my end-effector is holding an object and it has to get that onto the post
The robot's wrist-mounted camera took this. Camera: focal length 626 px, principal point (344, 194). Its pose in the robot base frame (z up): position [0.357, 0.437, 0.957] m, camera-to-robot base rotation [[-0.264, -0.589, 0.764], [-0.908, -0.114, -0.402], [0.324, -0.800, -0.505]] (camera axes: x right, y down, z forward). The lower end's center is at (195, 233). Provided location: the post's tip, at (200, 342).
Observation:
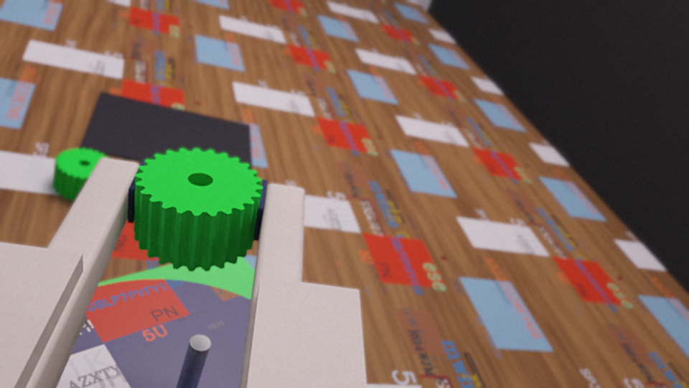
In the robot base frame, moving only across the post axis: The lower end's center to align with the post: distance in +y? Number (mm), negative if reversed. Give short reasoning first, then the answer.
Move right ≈ 8.8 mm, along [-0.27, -0.96, 0.00]
Move away from the camera ≈ -13.7 mm, along [0.96, -0.27, 0.00]
y: 8.8 × -0.96 + -13.7 × -0.27 = -4.7 mm
=> -4.7

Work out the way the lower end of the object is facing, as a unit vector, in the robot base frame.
[-0.04, -0.12, -0.99]

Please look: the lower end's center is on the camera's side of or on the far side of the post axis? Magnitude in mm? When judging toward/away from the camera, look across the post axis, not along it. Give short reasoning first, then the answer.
Lower end at (195, 233), post at (200, 342)
Gap along the axis ≈ 23.5 mm
Pushed straight on, it lands at (178, 298)
Its miss has a component of 37.7 px away from the camera
Scale that way ≈ 2.75 px/mm
Offset = 37.7 / 2.75 = 13.7 mm
=> 13.7 mm to the far side

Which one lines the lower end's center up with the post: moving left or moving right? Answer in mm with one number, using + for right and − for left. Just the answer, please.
8.8

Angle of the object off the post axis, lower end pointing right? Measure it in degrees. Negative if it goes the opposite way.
7

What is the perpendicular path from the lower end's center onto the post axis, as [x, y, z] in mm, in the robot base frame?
[-15.6, -4.7, 0.0]

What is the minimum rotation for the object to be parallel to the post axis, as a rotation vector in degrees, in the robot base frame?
[7, -2, 0]

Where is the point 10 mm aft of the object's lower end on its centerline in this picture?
(198, 200)

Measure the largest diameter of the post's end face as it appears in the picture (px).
21

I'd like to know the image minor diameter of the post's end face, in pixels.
16

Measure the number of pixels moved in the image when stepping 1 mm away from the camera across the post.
2.9

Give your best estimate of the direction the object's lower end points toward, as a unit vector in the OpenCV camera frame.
[-0.20, 0.83, 0.52]

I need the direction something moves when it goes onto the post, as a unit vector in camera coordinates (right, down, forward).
[-0.32, 0.80, 0.51]

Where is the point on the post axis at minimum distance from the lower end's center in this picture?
(220, 276)

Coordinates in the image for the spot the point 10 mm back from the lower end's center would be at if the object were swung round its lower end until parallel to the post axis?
(203, 202)

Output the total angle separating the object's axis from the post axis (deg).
7
